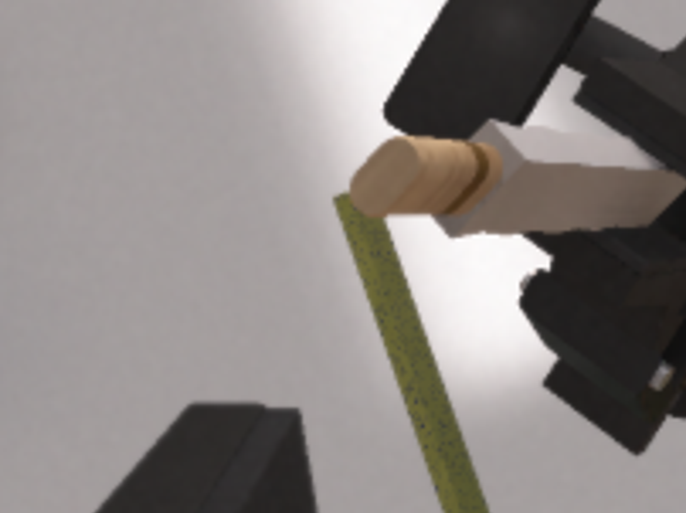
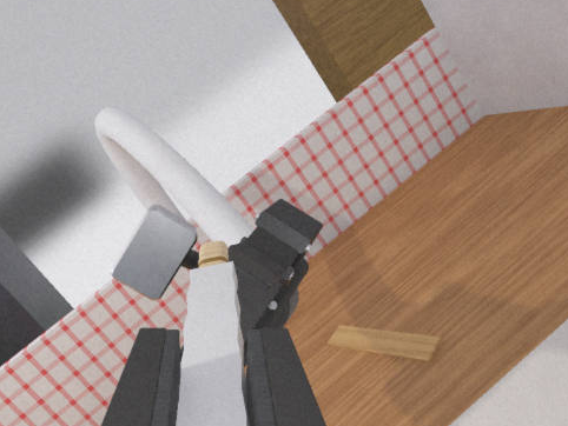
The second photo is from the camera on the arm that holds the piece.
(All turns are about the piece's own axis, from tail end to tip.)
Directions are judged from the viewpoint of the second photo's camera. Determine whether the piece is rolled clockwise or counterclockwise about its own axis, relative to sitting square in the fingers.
counterclockwise
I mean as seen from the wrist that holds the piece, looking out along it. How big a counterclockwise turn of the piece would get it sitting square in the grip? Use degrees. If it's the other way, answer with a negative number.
-13
